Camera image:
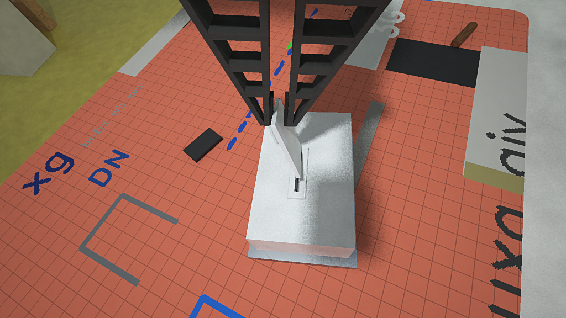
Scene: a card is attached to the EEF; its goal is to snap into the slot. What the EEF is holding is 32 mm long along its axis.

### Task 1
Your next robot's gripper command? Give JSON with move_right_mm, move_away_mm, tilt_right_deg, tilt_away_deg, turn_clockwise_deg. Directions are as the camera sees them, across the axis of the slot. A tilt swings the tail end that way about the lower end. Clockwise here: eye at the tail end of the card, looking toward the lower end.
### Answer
{"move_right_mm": -1.0, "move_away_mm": -1.1, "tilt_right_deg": 15, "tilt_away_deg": -21, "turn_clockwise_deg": 7}
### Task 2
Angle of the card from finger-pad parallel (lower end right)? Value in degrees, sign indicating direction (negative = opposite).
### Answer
24
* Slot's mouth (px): (298, 170)
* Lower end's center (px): (299, 161)
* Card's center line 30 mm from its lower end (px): (277, 114)
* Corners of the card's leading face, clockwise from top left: (298, 147), (301, 147), (300, 177), (296, 178)
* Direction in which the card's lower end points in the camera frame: [0.38, 0.71, 0.59]
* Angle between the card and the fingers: 28 degrees
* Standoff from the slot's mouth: 8 mm
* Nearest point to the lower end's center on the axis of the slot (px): (297, 163)
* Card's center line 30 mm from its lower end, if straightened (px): (296, 126)
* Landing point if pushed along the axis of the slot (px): (299, 168)
